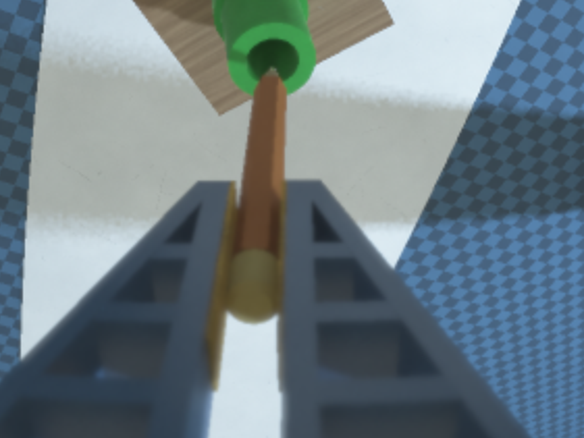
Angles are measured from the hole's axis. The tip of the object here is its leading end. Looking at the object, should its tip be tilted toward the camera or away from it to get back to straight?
toward
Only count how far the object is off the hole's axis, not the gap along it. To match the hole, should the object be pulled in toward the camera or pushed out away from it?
Pulled in
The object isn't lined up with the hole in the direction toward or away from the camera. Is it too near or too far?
Too far
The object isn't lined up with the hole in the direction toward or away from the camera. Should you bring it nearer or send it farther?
Nearer
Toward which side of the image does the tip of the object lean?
Right
